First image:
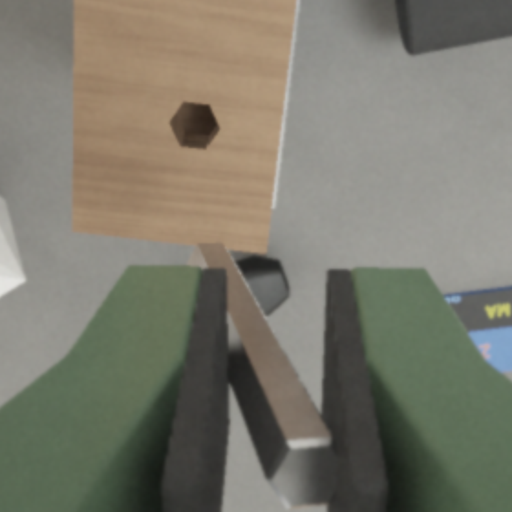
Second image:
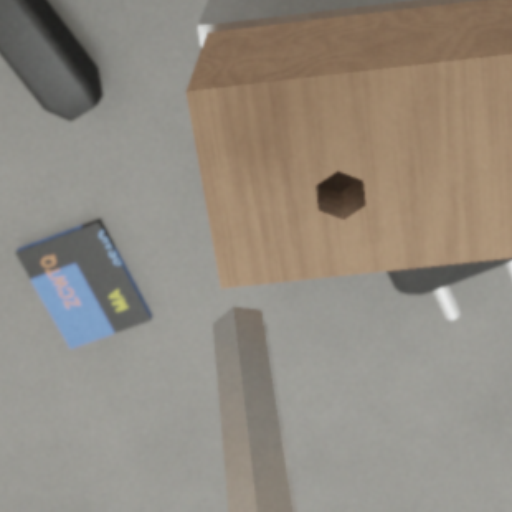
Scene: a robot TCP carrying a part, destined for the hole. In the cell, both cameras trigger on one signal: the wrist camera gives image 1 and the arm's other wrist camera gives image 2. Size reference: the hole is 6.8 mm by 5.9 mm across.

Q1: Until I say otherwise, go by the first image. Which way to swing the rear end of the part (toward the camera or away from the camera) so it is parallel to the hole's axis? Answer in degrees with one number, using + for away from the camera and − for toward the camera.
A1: 9.4

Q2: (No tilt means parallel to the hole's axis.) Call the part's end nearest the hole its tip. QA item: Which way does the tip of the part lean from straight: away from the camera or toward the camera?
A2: The tip leans 9.4° away from the camera.

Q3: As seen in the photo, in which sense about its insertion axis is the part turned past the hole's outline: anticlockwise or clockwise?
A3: anticlockwise

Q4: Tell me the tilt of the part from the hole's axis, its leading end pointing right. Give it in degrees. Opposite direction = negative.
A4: -9.0

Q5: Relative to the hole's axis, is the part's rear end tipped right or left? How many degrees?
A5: right, 9.0 degrees

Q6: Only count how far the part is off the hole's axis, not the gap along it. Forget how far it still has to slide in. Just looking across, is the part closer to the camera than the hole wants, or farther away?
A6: farther away

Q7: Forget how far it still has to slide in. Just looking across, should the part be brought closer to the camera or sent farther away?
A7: closer

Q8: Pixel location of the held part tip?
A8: (210, 263)

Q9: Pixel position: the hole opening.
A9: (194, 125)

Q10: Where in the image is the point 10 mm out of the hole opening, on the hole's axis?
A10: (188, 146)

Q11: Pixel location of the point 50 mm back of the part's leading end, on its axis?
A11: (296, 446)

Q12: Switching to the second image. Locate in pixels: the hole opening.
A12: (340, 195)

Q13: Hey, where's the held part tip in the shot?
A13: (240, 324)

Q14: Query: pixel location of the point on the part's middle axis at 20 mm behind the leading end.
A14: (262, 504)

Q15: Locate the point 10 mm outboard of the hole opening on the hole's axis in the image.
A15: (345, 239)

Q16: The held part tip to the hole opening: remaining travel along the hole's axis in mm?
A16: 17.4 mm

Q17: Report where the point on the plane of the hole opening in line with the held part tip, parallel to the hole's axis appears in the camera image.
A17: (250, 235)

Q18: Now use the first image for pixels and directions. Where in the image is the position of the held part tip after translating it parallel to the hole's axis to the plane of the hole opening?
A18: (218, 215)
